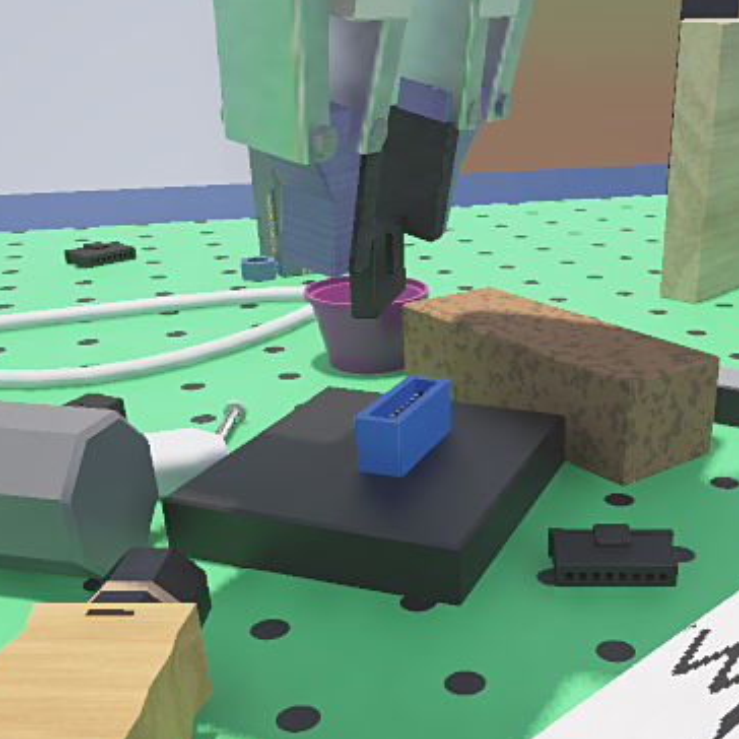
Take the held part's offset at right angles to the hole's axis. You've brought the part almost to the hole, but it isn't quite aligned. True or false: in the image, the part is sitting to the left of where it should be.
True
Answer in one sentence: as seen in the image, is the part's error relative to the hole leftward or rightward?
Its error is leftward.
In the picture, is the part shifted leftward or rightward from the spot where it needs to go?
It's shifted leftward.
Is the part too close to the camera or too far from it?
Too close
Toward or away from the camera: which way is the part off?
Toward the camera
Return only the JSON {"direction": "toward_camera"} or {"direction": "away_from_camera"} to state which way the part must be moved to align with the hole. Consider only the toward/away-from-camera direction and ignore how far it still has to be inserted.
{"direction": "away_from_camera"}
